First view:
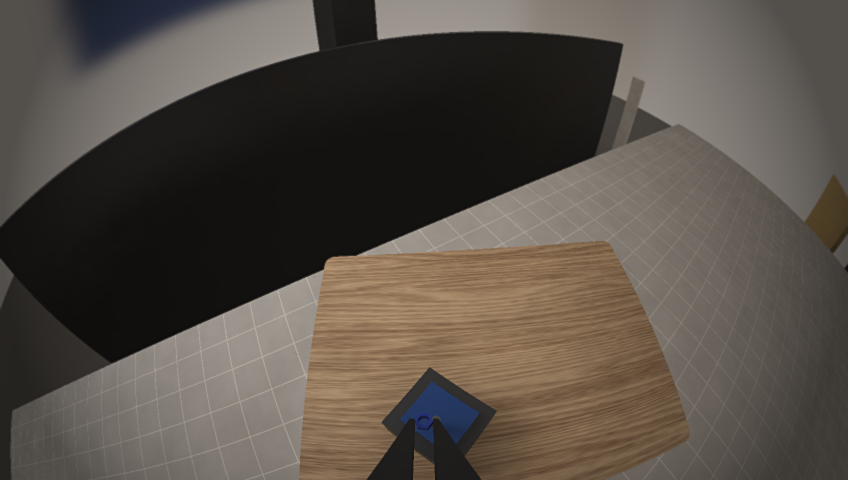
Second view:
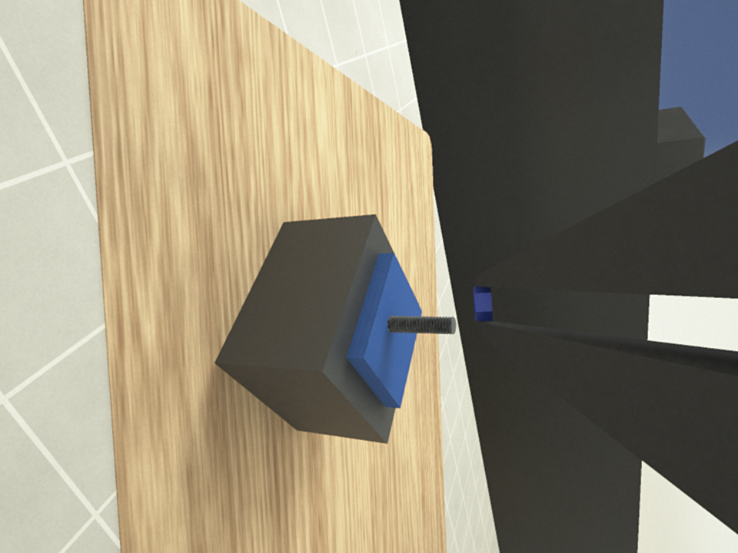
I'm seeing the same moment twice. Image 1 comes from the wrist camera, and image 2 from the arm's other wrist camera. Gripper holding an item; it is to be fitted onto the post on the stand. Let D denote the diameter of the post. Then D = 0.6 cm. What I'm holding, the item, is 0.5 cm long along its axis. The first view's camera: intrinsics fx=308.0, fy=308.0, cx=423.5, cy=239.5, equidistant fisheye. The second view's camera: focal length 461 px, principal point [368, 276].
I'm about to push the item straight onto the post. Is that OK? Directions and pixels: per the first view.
Not yet. Tilt the item's back end 3 deg to the right and 11 deg toward the bottom of the picture, pivoting on its leading end. Move the item 7 mm to the right and 4 mm toward the top of the picture. Then slide it straight on.
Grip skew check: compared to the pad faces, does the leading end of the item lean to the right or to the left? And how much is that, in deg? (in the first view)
Hard to tell from this view: somewhere between 18 deg left and 10 deg right. I'd look again from closer, or from another side.
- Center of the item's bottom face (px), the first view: [424, 423]
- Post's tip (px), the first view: [436, 419]
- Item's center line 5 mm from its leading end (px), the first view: [423, 420]
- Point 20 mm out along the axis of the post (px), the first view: [436, 413]
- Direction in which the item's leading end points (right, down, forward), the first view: [0.06, 0.82, 0.57]
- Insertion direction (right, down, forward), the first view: [0.02, 0.70, 0.72]
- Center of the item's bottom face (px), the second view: [474, 304]
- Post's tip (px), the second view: [454, 325]
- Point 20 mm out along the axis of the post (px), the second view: [518, 327]
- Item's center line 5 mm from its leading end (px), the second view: [491, 303]
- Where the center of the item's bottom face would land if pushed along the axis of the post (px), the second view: [450, 303]
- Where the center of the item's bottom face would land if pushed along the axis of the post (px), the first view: [424, 425]
